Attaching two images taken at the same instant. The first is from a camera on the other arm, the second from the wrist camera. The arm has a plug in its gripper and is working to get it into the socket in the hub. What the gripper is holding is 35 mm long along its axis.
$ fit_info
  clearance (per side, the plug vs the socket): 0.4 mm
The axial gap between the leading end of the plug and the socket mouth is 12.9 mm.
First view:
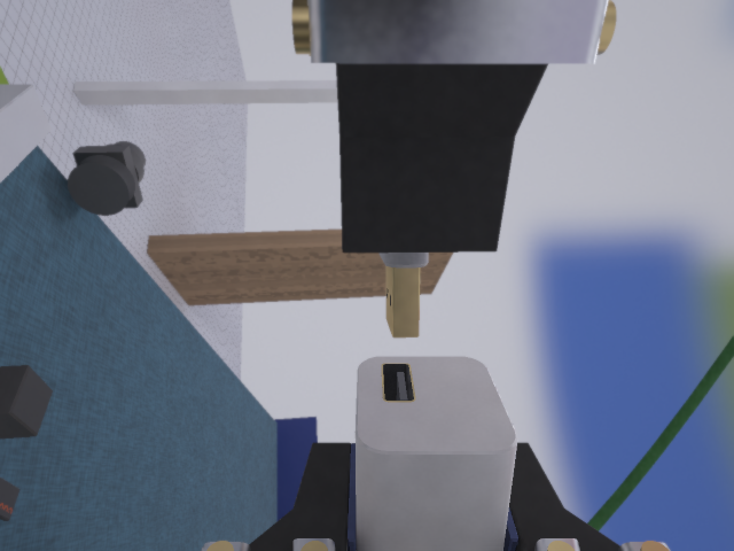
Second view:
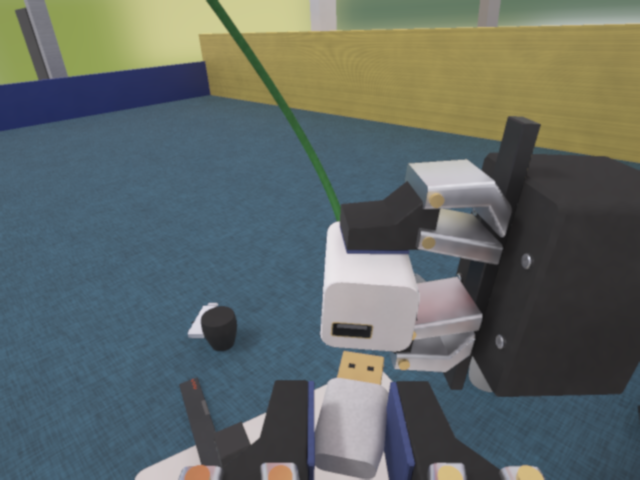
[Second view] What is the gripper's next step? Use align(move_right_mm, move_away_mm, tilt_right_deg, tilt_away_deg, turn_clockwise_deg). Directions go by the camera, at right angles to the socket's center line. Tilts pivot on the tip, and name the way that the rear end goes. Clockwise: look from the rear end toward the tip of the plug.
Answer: align(-3.1, -0.2, 10, 1, 3)
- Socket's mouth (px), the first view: (397, 381)
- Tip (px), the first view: (401, 327)
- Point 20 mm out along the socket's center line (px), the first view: (399, 284)
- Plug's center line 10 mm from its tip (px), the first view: (401, 272)
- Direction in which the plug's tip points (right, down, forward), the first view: [0.00, 0.98, 0.18]
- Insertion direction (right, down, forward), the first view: [0.00, 0.94, 0.34]
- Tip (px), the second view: (363, 359)
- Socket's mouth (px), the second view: (351, 330)
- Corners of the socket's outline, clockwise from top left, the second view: (332, 322), (372, 325), (370, 338), (331, 335)
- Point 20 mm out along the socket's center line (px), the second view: (353, 376)
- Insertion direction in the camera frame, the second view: [0.05, -0.46, 0.89]
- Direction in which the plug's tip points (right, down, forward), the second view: [0.21, -0.45, 0.87]
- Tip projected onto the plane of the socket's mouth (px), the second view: (361, 330)
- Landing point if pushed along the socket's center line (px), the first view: (399, 390)
